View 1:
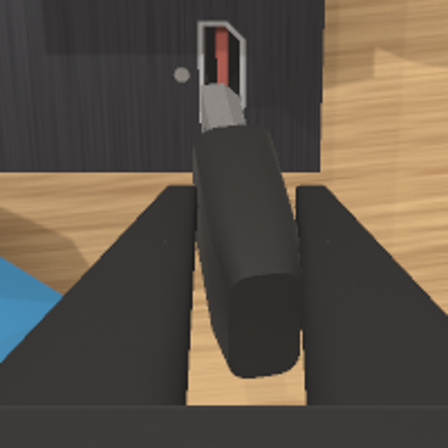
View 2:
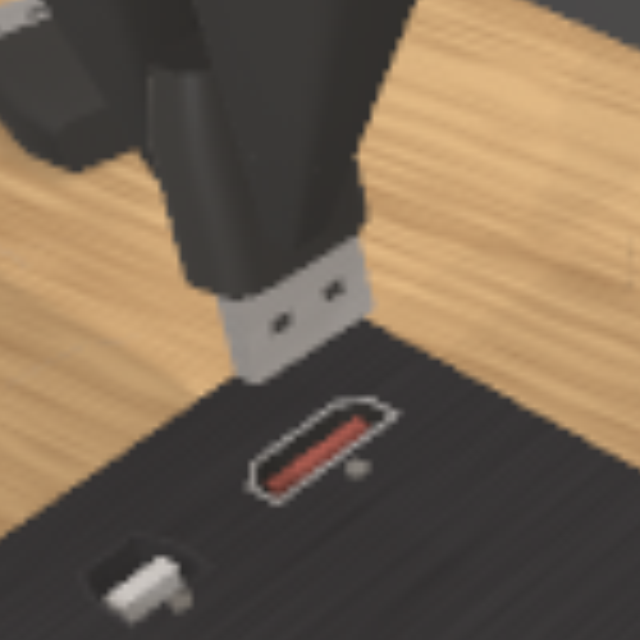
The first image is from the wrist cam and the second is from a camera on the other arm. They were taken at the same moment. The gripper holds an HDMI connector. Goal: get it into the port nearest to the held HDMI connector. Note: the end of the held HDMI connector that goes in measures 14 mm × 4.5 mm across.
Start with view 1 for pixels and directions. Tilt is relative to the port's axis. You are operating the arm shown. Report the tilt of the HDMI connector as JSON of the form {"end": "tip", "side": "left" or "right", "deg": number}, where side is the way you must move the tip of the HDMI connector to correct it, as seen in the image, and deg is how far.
{"end": "tip", "side": "right", "deg": 10}

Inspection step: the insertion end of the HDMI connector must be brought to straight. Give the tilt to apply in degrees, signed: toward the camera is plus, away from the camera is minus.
-2°

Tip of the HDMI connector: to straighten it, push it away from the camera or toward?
Away
